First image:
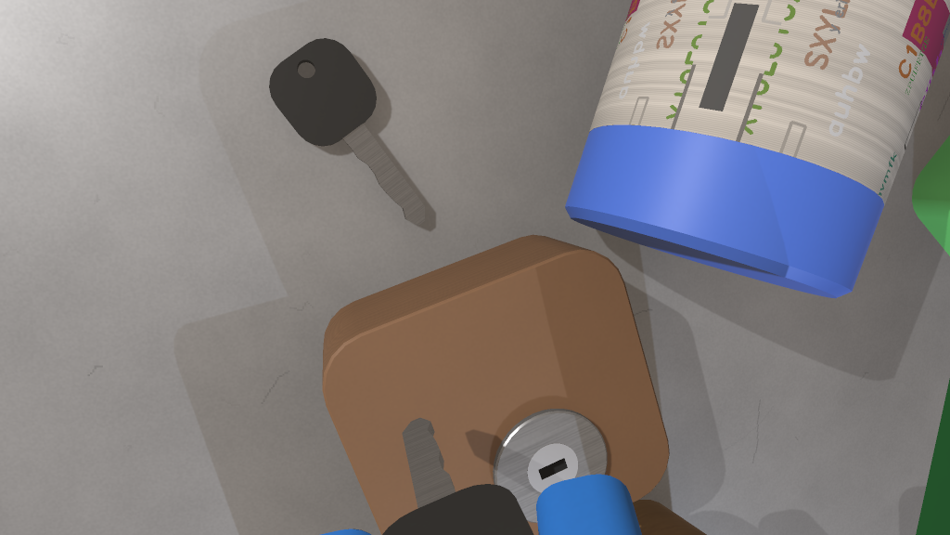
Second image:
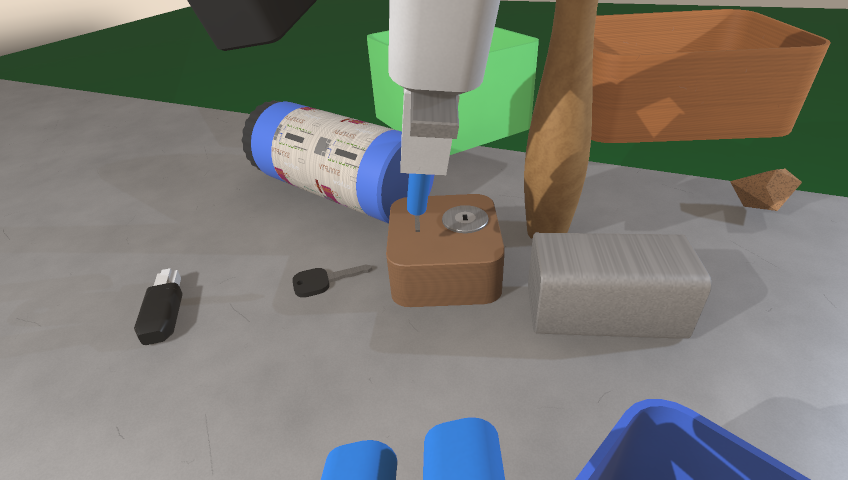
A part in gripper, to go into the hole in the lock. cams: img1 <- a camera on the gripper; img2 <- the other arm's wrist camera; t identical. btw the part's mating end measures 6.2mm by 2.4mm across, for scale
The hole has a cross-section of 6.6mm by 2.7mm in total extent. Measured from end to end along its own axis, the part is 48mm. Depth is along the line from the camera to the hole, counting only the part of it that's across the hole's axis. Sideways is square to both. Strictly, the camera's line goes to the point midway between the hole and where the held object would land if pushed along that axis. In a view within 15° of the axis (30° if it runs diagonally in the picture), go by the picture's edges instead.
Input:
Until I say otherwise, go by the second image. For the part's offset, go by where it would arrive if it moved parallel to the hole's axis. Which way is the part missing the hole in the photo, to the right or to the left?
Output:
It's missing it to the left.

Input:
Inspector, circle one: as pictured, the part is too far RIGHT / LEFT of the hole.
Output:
Left

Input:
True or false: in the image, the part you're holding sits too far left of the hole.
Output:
True

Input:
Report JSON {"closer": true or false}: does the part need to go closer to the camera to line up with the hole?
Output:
{"closer": false}

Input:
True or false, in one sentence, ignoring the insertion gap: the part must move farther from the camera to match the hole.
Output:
True, it must move farther from the camera.
